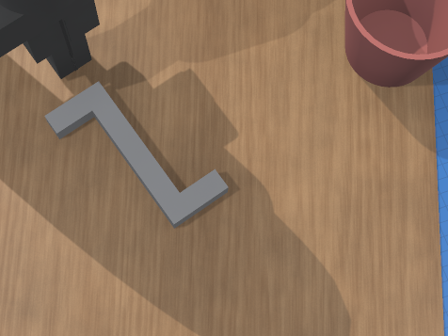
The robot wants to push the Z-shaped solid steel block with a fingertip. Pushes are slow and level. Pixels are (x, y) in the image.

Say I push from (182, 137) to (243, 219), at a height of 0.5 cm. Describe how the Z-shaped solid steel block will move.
It slides, and turns clockwise by about 10° (seen from above).
